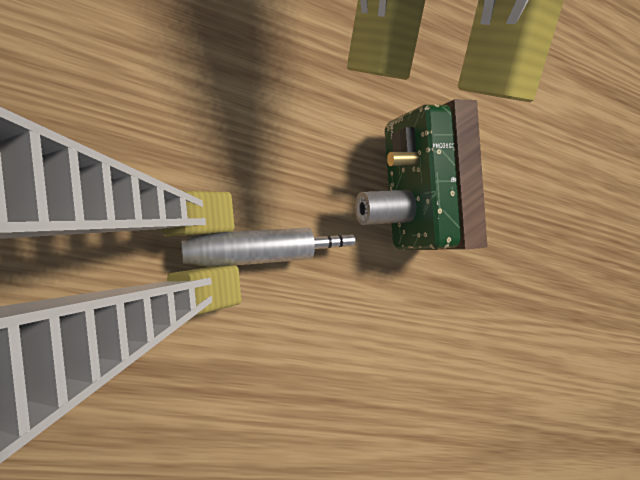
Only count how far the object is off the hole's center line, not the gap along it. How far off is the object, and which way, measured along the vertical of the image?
9 mm toward the bottom
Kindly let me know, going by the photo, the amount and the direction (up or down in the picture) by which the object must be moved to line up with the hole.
Up, 9 mm
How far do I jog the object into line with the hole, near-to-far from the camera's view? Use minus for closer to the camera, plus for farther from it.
-7 mm
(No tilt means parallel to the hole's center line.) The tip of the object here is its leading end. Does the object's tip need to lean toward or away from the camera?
It needs to lean away from the camera.
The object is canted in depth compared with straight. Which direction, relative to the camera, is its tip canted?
Toward the camera
